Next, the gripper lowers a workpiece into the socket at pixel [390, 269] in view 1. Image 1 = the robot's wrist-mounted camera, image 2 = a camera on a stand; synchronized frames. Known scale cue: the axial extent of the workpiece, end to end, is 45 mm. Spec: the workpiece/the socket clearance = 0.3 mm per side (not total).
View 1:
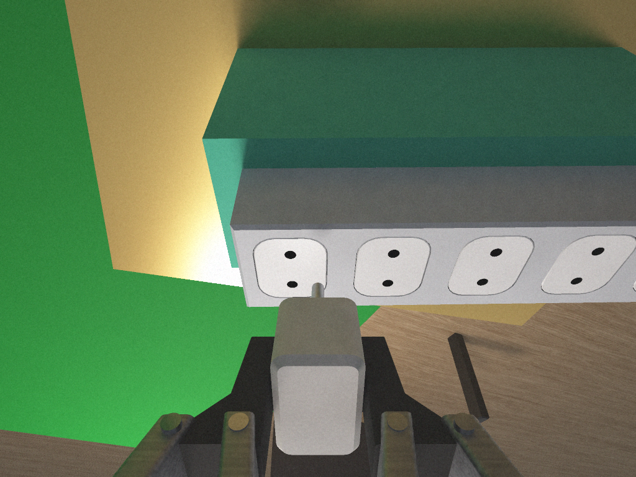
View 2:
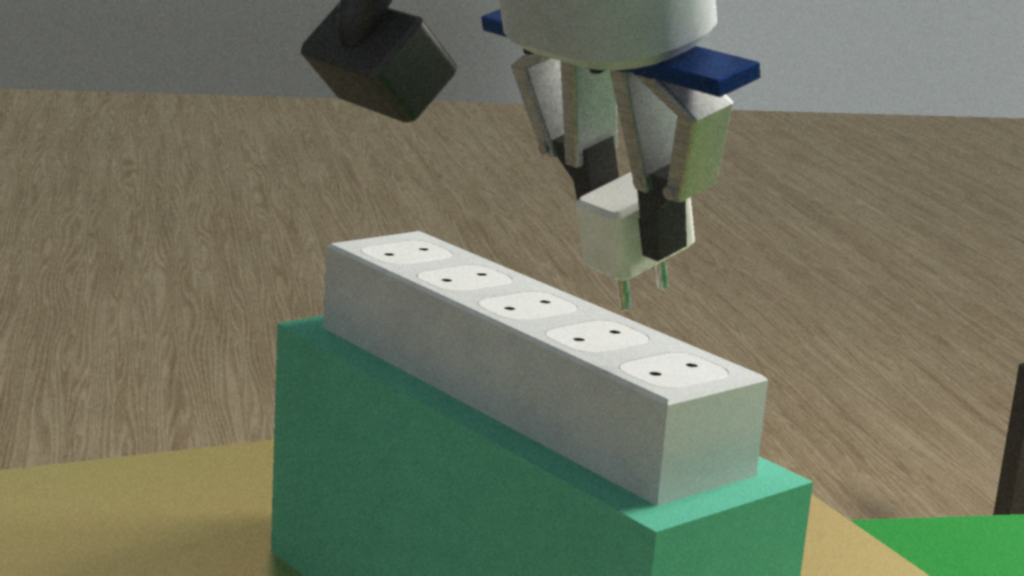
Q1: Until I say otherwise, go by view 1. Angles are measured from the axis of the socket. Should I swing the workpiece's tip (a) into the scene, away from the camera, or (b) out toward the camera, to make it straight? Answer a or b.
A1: b

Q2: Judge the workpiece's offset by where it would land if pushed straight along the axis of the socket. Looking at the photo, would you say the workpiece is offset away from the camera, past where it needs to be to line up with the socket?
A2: No

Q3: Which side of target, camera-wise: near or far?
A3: Near.

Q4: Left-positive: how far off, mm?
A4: 30 mm

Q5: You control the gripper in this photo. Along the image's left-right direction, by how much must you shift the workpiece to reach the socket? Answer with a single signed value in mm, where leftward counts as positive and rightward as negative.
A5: -30 mm

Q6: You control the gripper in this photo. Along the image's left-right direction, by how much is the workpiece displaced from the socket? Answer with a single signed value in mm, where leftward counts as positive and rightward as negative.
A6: +30 mm
